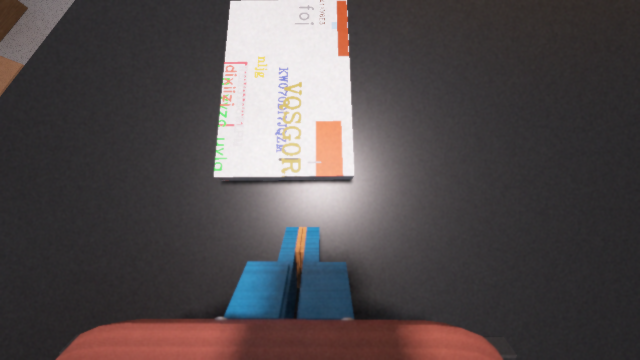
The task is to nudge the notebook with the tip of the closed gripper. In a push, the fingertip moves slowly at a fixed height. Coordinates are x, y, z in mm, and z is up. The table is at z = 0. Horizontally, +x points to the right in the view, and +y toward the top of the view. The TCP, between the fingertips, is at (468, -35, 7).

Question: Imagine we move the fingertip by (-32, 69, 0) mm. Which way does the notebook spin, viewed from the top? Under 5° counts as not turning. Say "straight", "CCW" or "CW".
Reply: CW

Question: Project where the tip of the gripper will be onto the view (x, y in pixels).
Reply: (254, 130)

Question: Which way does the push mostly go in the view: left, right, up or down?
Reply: up

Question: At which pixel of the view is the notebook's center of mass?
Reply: (287, 85)

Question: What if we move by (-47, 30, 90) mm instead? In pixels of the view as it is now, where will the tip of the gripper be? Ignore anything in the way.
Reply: (26, 117)
